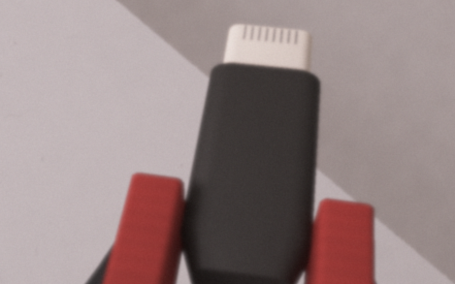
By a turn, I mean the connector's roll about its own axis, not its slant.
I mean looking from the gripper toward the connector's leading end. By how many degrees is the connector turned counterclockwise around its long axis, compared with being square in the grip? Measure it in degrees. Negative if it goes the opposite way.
2.1
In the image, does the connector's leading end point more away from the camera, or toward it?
Away
